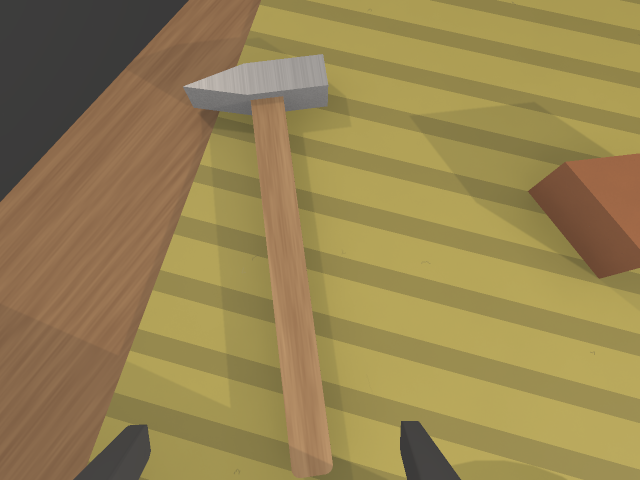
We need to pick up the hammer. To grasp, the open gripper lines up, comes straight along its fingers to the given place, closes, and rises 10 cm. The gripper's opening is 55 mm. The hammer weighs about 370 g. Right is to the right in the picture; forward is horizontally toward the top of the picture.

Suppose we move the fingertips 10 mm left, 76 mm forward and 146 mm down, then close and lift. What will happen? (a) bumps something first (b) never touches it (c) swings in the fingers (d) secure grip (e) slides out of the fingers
c
